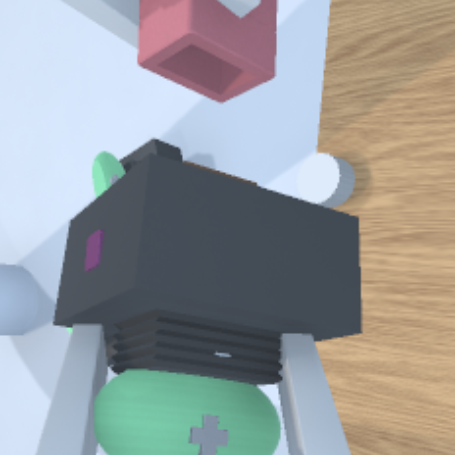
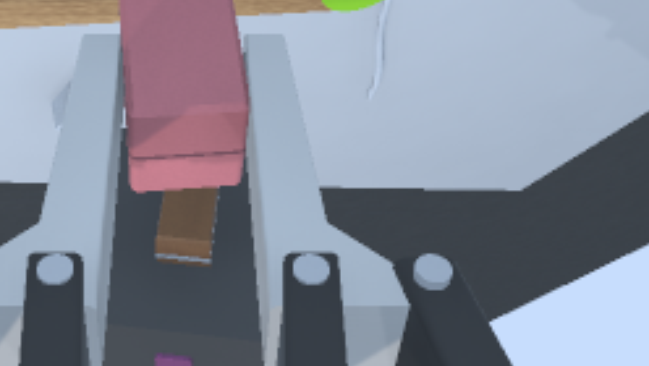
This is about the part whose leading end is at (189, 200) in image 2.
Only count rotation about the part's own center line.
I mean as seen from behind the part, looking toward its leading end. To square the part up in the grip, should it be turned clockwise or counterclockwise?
Counterclockwise
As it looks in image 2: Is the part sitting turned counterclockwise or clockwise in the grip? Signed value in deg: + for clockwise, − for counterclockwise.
-29
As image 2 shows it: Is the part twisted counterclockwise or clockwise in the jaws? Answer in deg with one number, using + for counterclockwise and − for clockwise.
29
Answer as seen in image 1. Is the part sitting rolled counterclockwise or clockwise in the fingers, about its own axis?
Clockwise
